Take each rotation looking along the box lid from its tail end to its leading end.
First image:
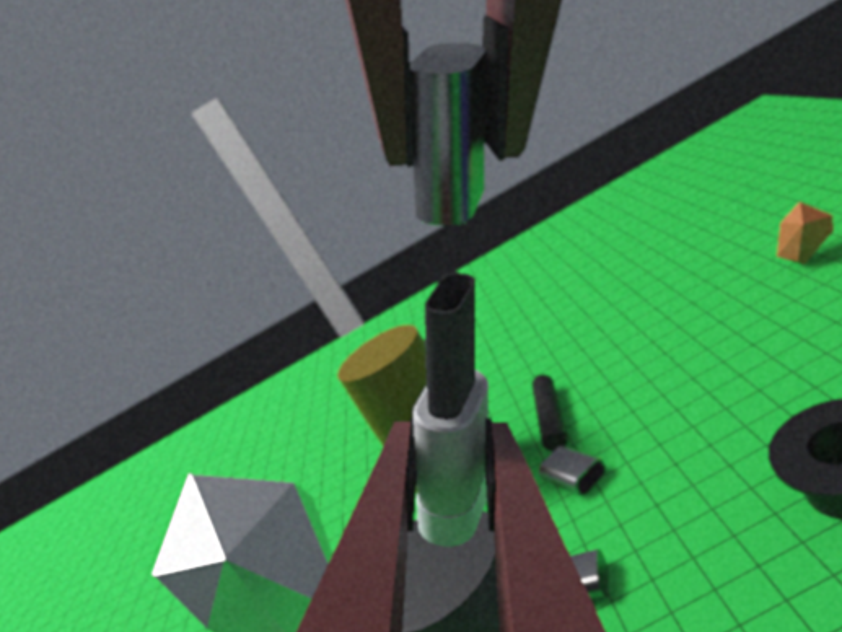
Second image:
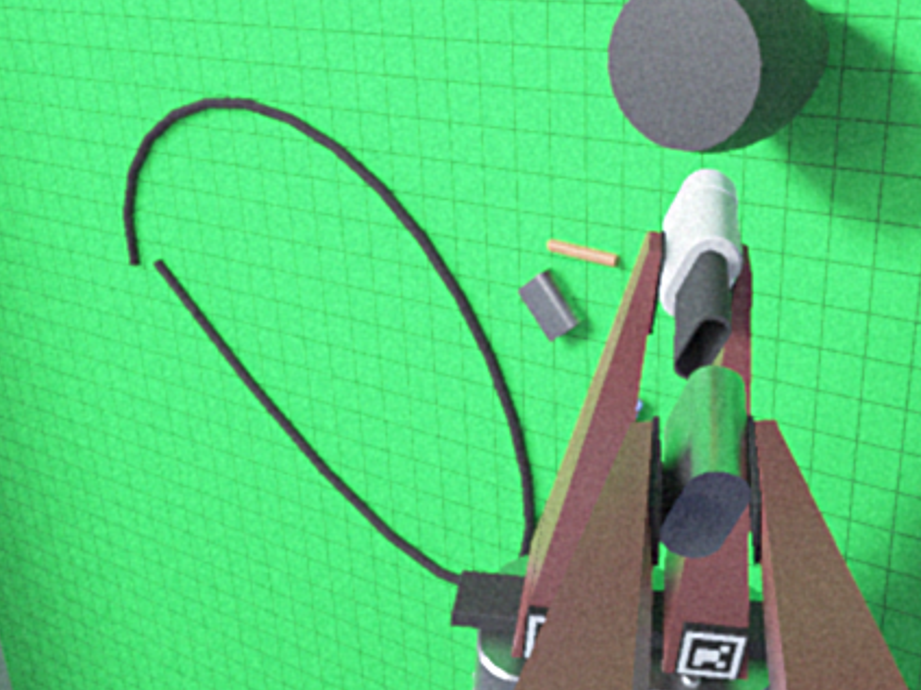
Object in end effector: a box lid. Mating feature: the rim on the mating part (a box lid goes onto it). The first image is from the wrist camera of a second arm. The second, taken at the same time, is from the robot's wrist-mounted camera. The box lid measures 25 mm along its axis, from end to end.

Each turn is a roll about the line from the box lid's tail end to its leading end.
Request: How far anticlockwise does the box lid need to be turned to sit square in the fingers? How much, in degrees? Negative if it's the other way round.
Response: 24
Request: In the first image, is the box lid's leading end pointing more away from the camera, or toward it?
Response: Away
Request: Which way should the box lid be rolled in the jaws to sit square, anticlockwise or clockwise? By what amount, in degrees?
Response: 24 deg anticlockwise
